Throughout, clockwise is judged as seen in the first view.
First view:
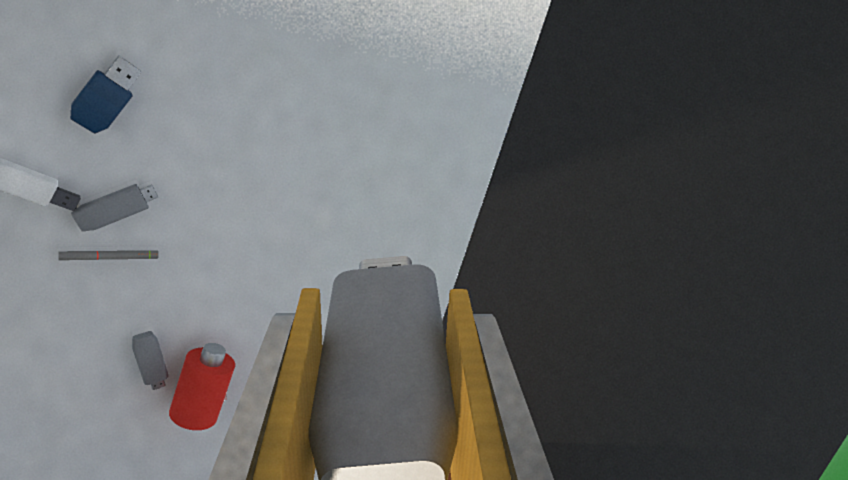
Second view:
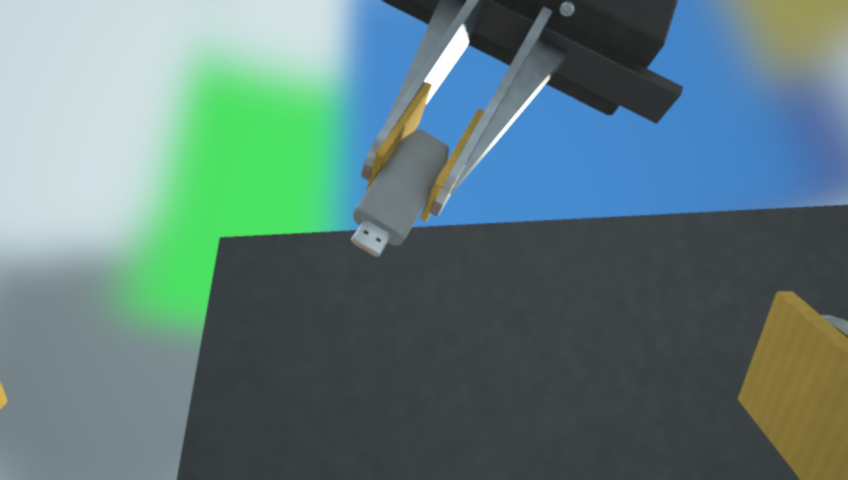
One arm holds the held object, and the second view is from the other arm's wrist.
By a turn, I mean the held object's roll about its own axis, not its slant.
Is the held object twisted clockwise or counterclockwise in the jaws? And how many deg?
Counterclockwise, 6°

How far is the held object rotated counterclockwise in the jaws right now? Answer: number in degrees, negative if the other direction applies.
+6
